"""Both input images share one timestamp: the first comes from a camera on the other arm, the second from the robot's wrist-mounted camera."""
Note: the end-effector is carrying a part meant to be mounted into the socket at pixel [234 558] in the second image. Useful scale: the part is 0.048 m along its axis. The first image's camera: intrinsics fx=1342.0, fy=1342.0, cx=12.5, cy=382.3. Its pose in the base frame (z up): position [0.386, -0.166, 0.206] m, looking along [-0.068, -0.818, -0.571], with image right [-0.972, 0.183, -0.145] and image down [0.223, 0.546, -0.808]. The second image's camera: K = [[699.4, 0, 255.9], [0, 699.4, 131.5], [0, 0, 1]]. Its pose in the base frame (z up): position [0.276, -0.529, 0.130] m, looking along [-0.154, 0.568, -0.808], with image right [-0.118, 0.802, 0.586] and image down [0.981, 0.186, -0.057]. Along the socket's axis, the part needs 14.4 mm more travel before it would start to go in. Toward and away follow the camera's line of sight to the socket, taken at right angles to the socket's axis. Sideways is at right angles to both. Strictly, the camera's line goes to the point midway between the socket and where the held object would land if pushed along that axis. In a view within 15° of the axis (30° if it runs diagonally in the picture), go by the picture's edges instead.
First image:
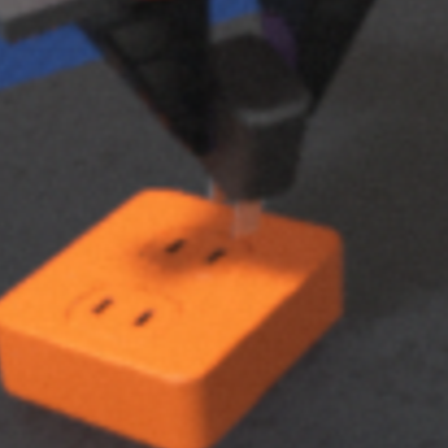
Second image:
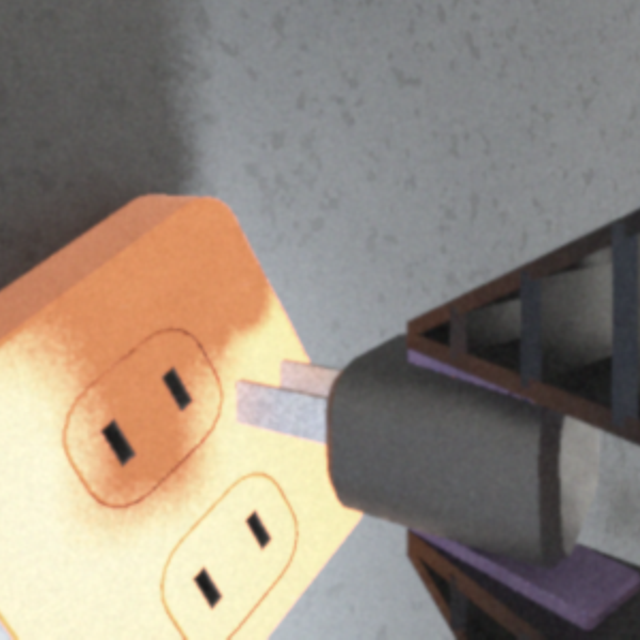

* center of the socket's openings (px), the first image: (123, 312)
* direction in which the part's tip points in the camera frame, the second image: [-0.83, 0.03, 0.56]
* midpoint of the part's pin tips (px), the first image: (232, 216)
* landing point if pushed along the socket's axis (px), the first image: (235, 265)
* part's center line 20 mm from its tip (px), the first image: (240, 159)
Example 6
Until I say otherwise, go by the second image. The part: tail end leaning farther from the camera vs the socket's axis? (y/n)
yes
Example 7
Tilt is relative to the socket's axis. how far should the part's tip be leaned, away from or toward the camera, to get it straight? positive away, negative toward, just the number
+16.6°
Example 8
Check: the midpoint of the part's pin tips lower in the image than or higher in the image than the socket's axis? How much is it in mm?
24.6 mm higher
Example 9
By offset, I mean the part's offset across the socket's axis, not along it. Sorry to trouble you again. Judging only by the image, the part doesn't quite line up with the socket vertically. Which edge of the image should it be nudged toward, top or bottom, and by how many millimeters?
Bottom, 24.6 mm
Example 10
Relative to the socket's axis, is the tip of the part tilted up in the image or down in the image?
down
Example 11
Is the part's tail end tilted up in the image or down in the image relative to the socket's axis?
up
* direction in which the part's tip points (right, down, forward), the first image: [0.03, 0.59, 0.81]
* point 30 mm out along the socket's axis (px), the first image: (110, 206)
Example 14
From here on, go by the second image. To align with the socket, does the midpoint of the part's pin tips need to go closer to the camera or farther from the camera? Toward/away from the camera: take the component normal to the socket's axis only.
farther
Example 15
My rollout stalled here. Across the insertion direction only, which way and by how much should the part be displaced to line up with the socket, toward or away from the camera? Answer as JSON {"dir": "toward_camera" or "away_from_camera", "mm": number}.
{"dir": "away_from_camera", "mm": 23.5}
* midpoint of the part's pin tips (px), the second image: (259, 388)
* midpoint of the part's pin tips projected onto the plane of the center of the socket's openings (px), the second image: (211, 369)
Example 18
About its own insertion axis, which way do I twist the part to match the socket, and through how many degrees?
Counterclockwise, through 29.7 degrees.
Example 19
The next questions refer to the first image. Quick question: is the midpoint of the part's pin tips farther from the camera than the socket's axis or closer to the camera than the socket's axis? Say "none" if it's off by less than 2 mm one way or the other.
farther
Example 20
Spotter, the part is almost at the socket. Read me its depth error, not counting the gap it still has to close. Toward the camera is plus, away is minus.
-17.2 mm
